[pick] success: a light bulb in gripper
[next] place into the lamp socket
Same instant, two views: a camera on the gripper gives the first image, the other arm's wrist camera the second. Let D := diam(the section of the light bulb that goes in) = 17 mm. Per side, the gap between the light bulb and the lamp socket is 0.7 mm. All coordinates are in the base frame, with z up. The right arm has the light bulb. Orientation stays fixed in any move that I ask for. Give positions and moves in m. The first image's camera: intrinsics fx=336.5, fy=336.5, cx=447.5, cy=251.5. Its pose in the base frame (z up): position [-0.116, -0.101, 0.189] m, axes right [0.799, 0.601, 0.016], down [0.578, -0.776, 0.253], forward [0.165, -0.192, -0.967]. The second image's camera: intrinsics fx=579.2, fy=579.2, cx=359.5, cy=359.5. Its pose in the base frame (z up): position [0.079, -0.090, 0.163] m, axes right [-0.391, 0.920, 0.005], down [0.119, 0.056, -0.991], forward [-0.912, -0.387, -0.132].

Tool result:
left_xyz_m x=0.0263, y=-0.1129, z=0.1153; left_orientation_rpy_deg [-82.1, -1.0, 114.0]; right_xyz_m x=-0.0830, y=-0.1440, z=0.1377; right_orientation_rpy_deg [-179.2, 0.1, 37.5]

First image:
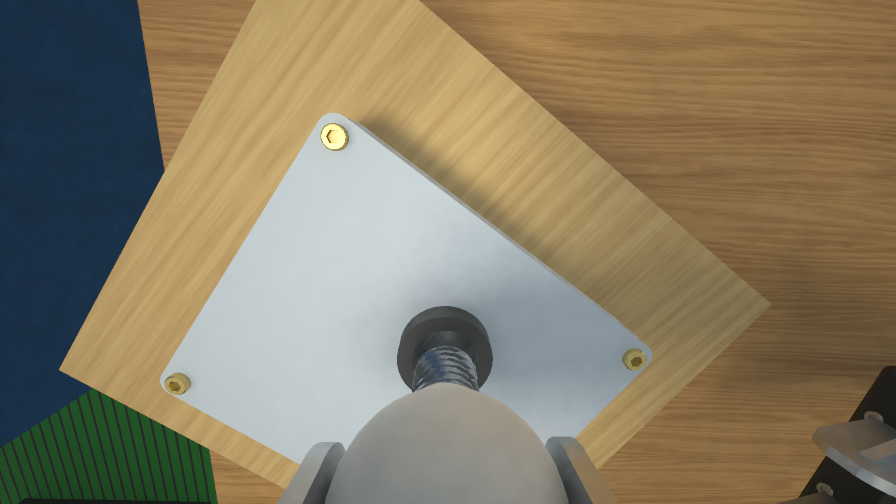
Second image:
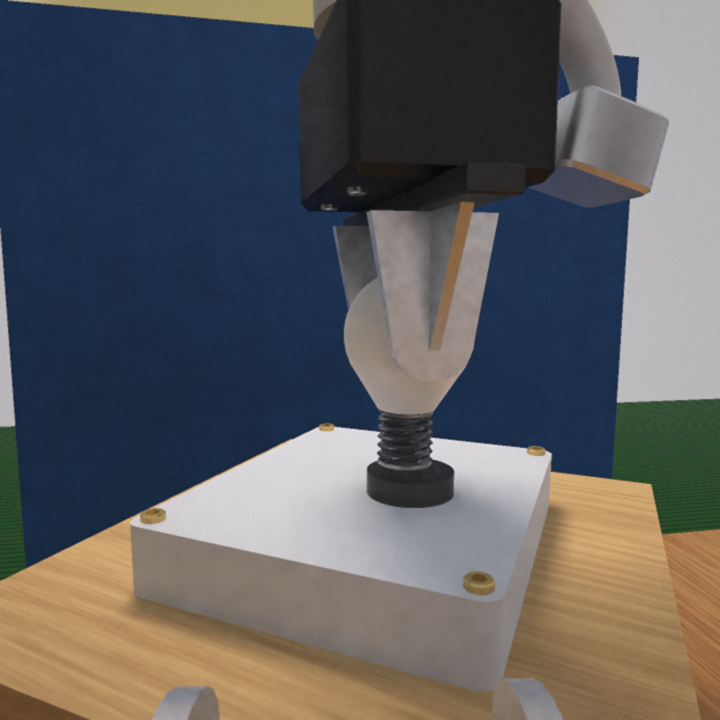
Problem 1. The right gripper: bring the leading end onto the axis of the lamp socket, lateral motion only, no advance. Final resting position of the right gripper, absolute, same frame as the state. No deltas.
x=-0.0843, y=-0.1425, z=0.1377
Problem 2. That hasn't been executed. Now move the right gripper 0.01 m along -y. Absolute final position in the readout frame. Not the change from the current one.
x=-0.0830, y=-0.1540, z=0.1377
